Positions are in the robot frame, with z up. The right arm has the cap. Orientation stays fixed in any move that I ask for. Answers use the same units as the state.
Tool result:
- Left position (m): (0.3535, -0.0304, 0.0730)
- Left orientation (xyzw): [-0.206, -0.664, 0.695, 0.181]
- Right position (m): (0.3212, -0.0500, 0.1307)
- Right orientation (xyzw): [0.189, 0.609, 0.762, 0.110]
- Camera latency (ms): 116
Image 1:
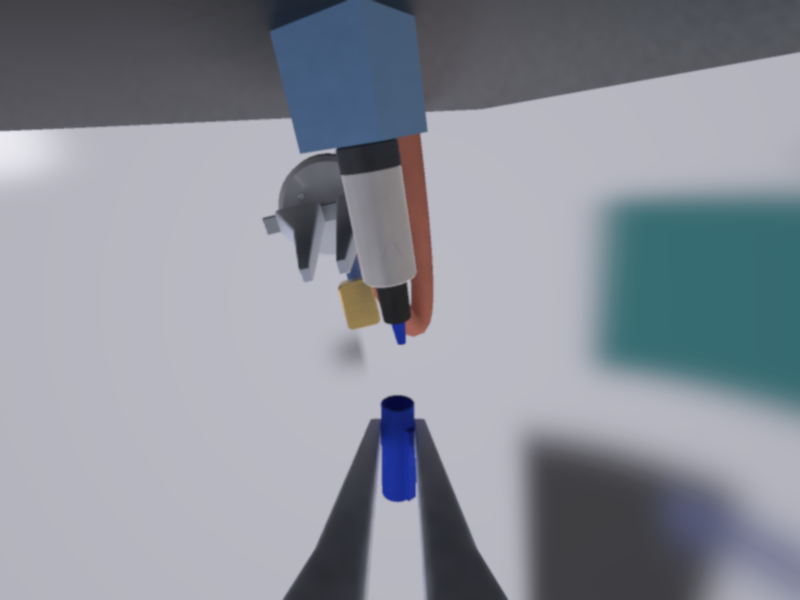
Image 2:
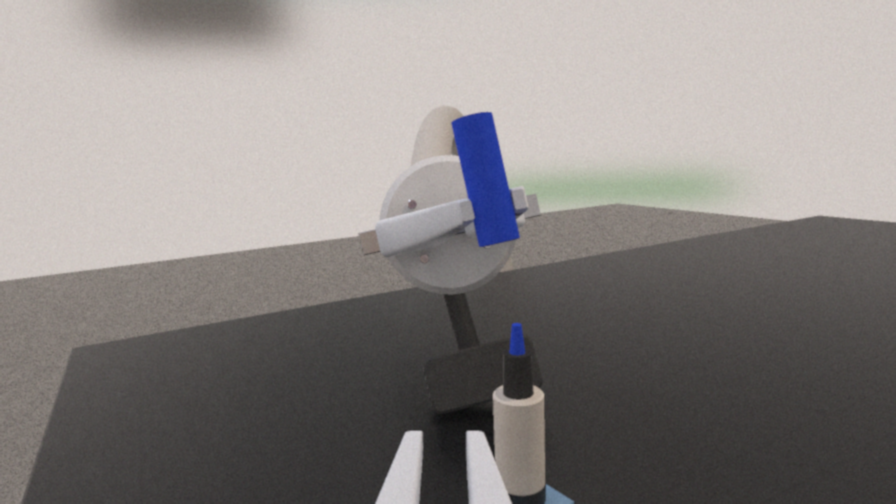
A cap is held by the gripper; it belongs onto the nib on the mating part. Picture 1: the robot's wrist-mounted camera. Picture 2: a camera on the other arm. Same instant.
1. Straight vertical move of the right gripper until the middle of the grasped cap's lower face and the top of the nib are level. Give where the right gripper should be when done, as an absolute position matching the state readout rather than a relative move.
(0.3212, -0.0500, 0.1023)
